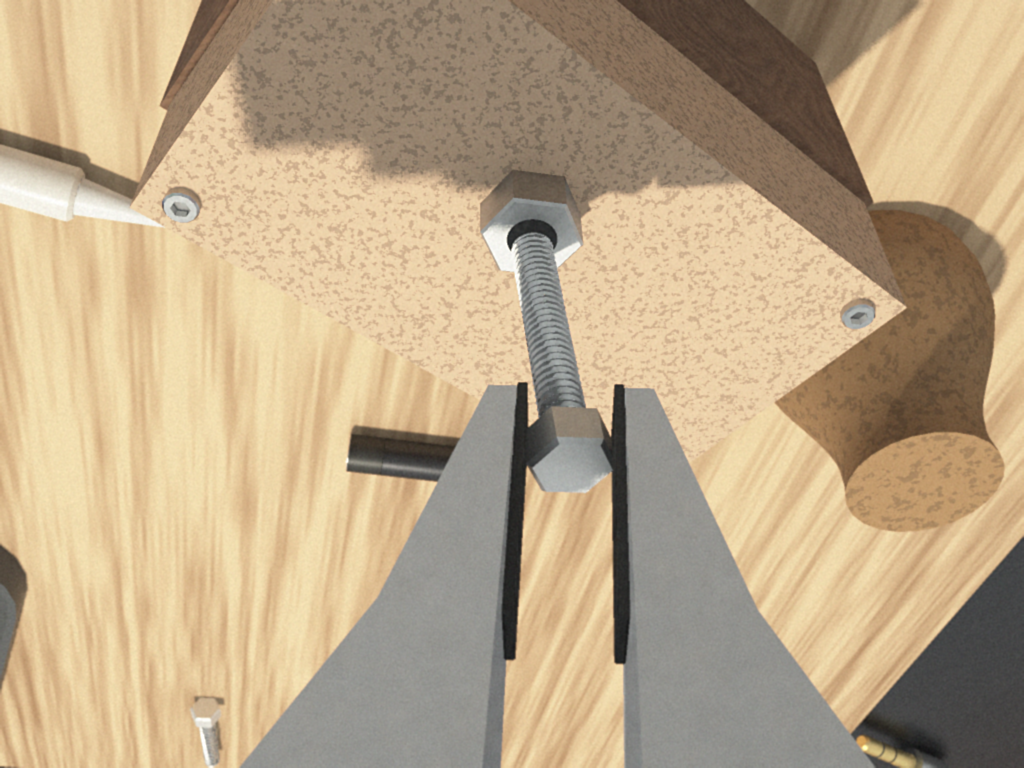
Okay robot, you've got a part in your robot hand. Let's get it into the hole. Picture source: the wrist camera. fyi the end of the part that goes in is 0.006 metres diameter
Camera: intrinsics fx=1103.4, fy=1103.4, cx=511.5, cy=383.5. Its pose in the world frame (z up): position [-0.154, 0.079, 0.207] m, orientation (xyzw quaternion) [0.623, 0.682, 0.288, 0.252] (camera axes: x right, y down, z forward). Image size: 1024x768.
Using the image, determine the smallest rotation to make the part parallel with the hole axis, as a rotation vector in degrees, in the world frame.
[5, 1, 0]

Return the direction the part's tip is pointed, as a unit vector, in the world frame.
[0.01, -0.09, -1.00]
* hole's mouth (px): (532, 239)
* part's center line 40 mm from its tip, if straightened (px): (541, 464)
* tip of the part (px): (531, 248)
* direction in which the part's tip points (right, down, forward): [-0.10, -0.70, 0.71]

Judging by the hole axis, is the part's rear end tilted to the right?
yes

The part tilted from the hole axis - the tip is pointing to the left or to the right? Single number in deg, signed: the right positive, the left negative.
-5
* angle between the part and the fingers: 9°
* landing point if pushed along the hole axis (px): (531, 246)
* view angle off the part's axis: 38°
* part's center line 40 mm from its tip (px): (571, 462)
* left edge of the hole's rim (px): (506, 241)

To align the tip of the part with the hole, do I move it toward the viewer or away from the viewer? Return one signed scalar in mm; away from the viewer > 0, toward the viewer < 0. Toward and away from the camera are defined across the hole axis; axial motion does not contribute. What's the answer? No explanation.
-1

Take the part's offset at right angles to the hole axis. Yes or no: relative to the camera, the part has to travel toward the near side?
Yes
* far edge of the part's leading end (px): (532, 264)
